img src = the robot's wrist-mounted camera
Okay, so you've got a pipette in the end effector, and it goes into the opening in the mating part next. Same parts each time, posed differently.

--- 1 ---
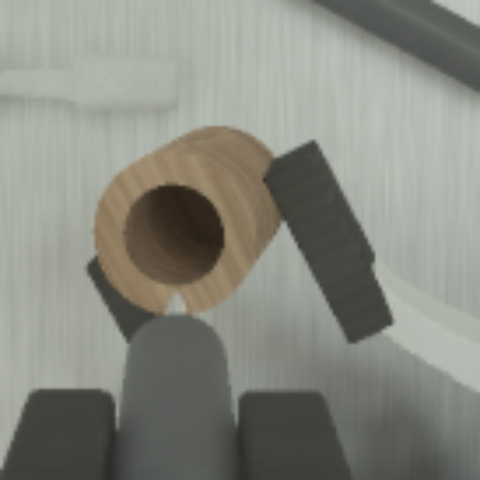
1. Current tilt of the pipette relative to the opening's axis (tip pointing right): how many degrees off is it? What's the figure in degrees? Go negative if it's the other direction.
-11

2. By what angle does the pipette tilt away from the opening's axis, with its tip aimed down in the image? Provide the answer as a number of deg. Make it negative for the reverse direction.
0

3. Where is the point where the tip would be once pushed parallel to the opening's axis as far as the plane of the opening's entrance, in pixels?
(178, 294)

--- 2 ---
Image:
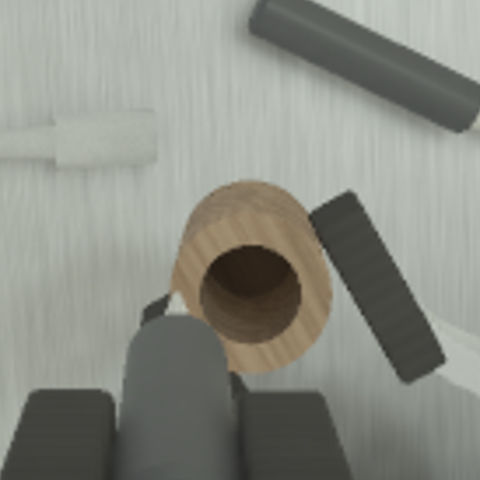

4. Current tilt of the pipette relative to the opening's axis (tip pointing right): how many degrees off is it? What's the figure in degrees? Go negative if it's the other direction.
-3

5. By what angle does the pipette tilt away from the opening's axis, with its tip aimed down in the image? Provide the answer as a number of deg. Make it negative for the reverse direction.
-1

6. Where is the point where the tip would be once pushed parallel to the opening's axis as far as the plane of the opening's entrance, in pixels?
(177, 293)

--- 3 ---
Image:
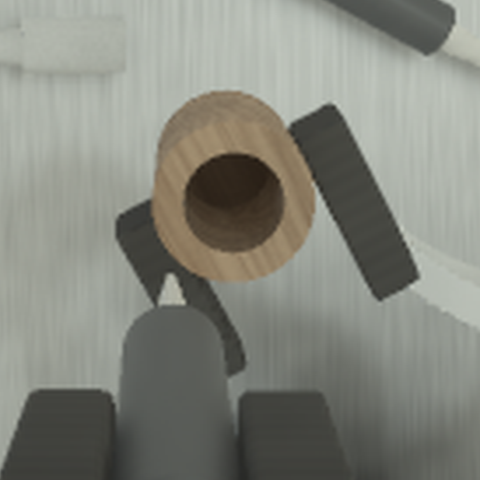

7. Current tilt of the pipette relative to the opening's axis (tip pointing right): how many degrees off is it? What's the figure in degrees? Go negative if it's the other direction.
-1

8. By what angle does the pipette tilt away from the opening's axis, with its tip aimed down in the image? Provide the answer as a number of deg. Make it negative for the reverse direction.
-1

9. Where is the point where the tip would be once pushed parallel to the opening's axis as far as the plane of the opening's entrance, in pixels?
(171, 270)

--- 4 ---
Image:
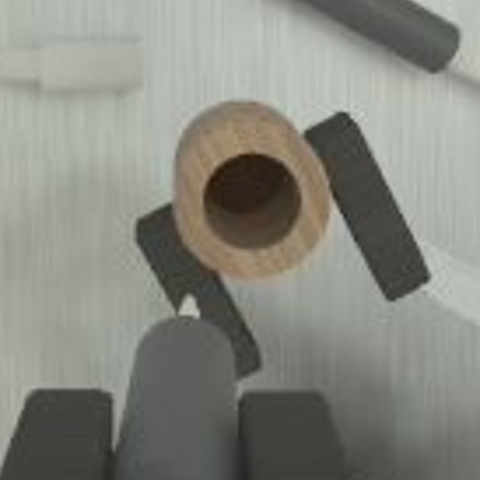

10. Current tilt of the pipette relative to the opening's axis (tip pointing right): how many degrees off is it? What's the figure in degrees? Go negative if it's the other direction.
1

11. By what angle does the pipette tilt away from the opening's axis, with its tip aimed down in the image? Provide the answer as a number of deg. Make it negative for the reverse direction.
0

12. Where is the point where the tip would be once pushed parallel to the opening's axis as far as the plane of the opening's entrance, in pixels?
(189, 283)

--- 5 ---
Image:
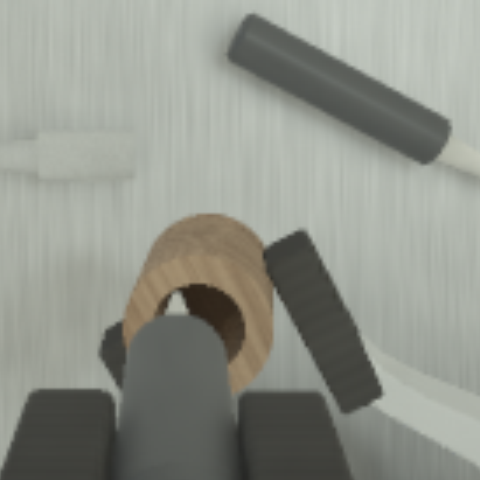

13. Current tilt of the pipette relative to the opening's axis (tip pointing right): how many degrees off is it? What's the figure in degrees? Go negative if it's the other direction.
-4

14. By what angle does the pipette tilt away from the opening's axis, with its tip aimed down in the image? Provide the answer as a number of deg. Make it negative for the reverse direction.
0

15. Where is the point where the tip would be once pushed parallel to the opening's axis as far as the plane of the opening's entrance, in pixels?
(183, 274)

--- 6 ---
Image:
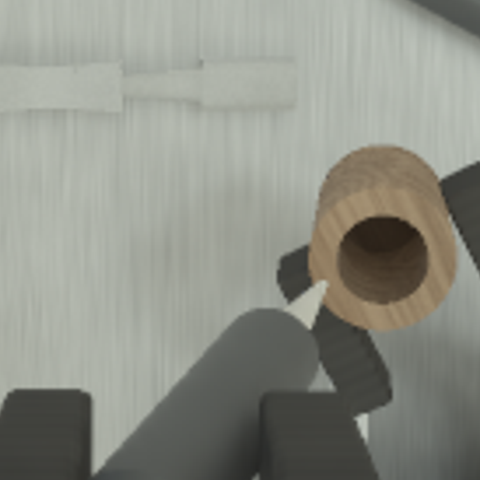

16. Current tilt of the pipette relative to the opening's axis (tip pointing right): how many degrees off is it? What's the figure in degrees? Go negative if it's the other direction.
9

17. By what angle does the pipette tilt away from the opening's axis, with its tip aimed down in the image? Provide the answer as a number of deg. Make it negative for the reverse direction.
1

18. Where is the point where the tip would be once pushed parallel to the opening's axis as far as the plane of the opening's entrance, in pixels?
(328, 239)

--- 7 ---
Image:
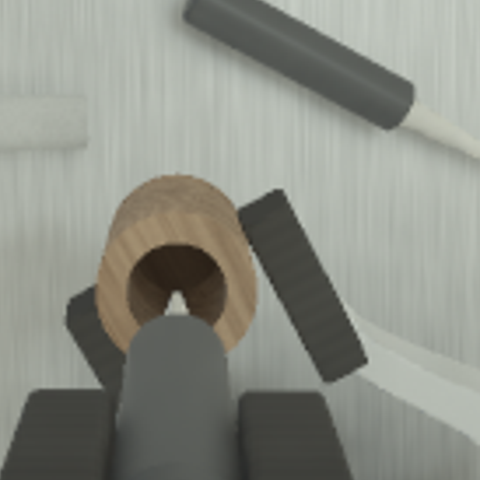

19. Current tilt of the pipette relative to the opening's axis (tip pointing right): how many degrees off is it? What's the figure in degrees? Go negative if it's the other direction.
0

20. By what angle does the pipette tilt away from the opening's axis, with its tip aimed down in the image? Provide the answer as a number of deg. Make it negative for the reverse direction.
0

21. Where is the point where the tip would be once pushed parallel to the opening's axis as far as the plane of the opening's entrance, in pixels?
(176, 292)

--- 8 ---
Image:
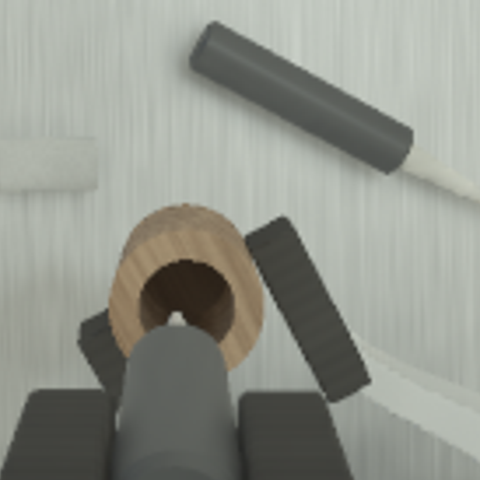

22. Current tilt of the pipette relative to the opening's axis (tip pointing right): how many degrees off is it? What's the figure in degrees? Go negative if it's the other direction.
0

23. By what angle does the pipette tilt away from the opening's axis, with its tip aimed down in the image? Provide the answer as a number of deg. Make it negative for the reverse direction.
-1

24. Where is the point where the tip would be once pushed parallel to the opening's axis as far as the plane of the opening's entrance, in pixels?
(176, 304)
